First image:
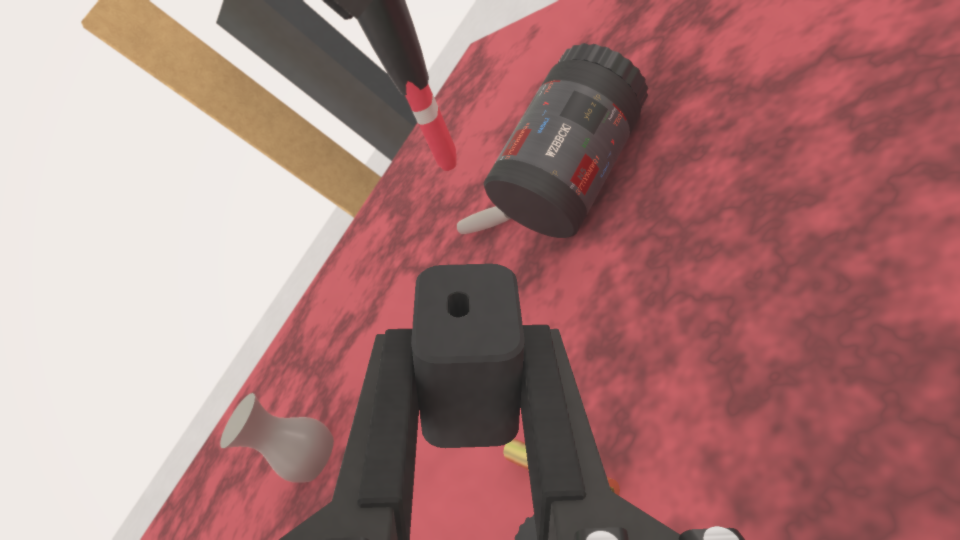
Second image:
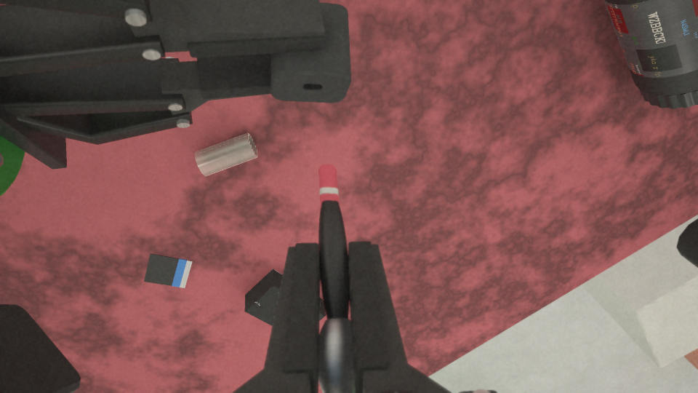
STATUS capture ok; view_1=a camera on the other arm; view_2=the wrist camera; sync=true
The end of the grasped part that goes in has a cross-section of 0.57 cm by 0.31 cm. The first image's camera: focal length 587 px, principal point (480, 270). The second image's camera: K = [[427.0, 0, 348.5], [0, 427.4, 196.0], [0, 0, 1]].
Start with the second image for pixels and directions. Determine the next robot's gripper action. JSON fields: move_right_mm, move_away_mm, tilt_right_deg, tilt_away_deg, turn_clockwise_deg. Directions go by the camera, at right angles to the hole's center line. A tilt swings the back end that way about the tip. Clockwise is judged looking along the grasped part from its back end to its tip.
{"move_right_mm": -3.9, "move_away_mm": 0.0, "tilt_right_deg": -1, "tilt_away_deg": 19, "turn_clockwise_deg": -2}

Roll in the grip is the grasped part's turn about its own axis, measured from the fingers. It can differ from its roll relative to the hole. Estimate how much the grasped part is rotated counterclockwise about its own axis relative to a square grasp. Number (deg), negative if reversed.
-10.6

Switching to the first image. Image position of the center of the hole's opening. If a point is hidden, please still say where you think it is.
(458, 304)

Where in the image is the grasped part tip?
(449, 163)

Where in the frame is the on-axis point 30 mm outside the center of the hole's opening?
(452, 160)

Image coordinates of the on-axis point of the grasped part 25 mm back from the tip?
(381, 9)

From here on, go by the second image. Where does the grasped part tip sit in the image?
(327, 166)

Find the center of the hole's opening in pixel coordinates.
(312, 87)

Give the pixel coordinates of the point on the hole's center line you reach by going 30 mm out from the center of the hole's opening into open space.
(314, 175)

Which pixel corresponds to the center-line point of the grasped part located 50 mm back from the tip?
(338, 327)

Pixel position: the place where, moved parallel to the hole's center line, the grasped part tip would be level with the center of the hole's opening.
(324, 87)

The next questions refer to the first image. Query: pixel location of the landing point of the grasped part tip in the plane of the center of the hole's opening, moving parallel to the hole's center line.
(455, 290)

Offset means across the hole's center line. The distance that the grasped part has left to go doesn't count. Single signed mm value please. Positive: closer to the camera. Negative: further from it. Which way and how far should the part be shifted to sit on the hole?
3.9

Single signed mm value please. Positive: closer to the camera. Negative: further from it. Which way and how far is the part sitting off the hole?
-3.9
